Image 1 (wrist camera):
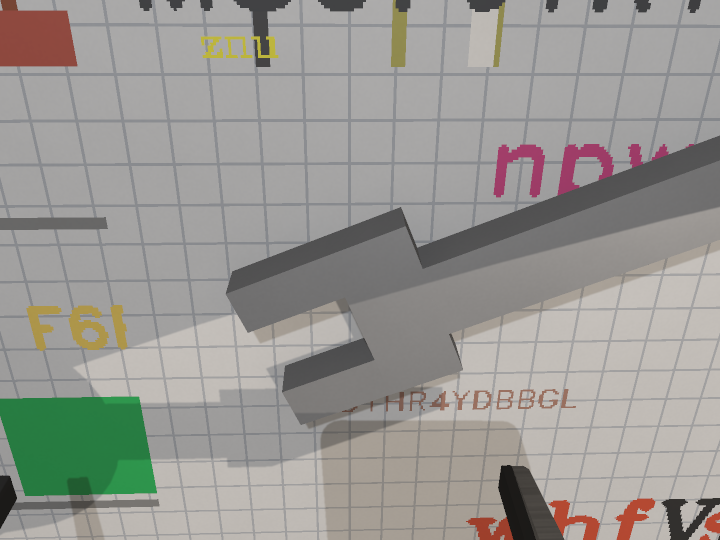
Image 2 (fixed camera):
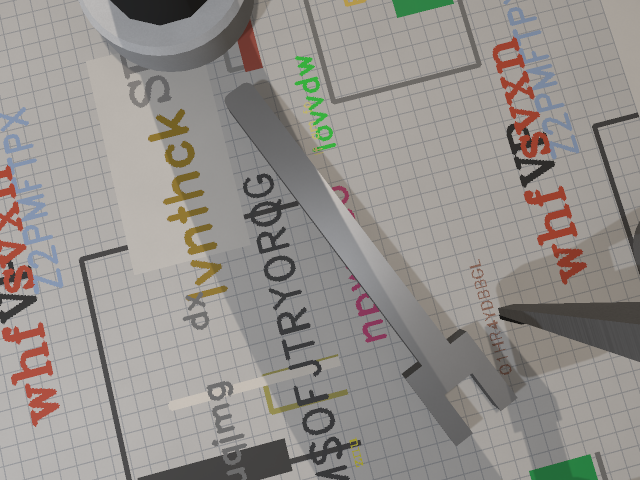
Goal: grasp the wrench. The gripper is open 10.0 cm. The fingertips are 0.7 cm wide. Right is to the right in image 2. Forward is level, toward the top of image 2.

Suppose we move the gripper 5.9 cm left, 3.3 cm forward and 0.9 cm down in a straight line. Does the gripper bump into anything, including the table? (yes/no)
no
